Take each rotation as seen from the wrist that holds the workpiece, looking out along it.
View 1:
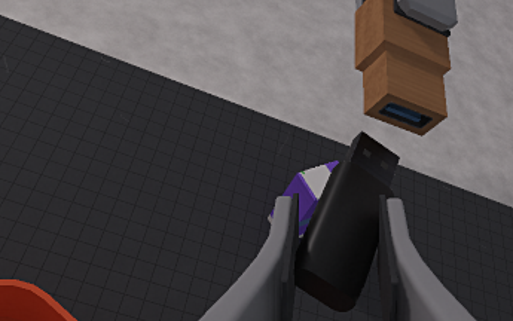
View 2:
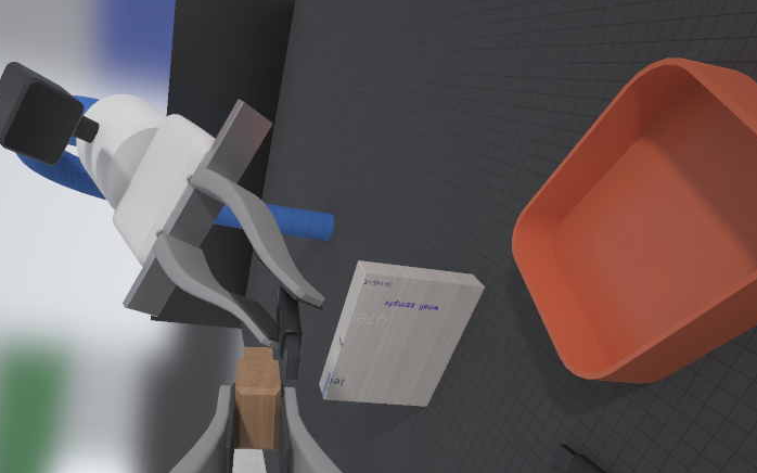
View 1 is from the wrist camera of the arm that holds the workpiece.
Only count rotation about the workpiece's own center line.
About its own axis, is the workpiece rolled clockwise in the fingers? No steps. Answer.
yes

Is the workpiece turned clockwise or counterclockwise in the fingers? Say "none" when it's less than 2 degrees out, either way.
clockwise
